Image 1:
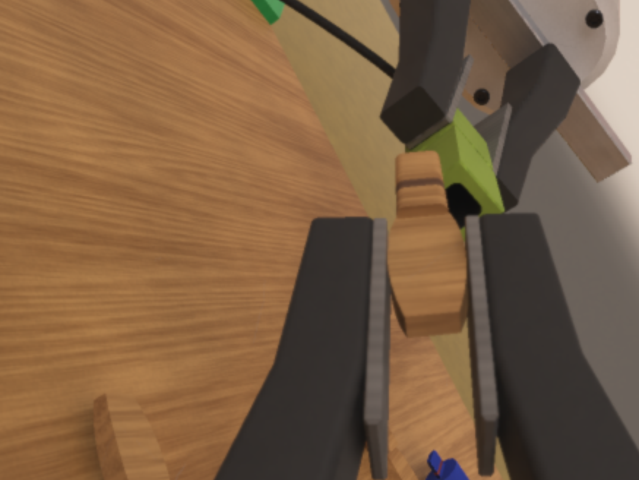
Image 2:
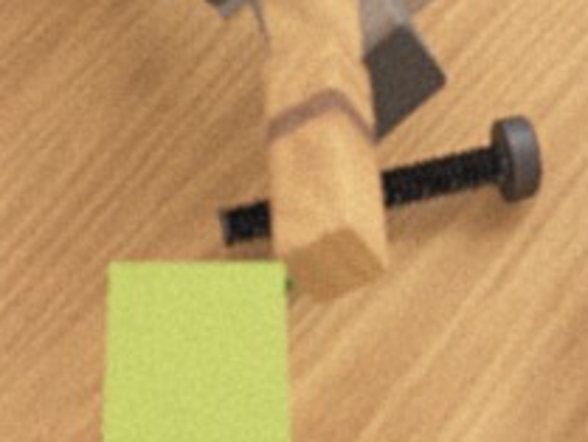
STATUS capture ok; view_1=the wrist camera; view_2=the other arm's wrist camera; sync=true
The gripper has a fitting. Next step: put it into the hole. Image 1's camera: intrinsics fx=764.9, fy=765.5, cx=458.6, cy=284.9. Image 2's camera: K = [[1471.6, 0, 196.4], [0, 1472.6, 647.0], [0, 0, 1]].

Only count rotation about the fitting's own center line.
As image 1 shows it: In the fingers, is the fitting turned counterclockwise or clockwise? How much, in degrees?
counterclockwise, 3.5 deg
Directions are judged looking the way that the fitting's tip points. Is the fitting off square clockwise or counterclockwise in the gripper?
counterclockwise
